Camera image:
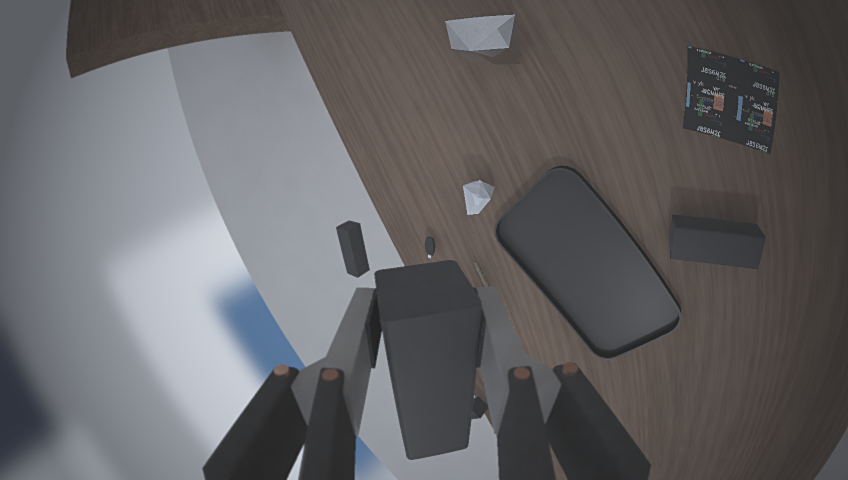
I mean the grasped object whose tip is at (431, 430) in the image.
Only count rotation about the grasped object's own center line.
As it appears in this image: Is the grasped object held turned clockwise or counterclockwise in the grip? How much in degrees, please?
12° counterclockwise
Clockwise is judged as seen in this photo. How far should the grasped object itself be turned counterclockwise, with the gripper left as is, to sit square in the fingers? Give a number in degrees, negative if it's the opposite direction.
-12
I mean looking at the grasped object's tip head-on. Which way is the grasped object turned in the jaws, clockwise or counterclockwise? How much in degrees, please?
12° clockwise
